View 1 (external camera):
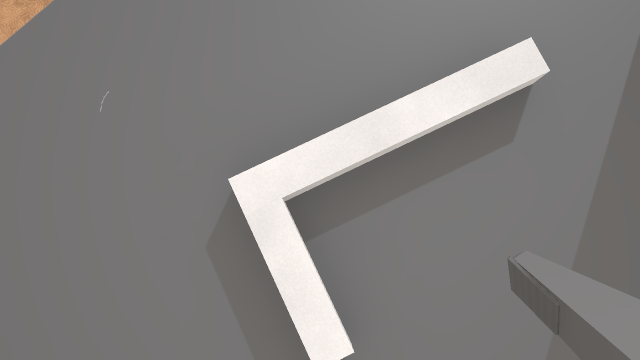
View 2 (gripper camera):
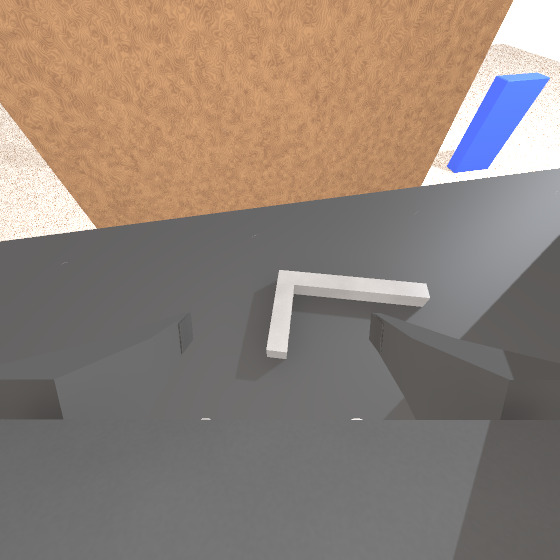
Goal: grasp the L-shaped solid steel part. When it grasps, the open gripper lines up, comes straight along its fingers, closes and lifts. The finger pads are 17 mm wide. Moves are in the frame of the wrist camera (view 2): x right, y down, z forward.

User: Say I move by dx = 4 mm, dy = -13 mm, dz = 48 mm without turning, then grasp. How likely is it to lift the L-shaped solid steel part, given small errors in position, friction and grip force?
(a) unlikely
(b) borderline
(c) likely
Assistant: b

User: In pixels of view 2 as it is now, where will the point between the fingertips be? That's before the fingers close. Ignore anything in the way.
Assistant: [286, 298]

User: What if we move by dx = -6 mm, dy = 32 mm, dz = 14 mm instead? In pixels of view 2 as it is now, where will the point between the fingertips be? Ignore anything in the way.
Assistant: [271, 371]

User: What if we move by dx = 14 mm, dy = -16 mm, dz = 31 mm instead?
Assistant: [300, 295]

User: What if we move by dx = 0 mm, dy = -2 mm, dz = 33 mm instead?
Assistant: [280, 315]

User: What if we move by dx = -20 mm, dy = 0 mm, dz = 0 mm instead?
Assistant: [247, 325]
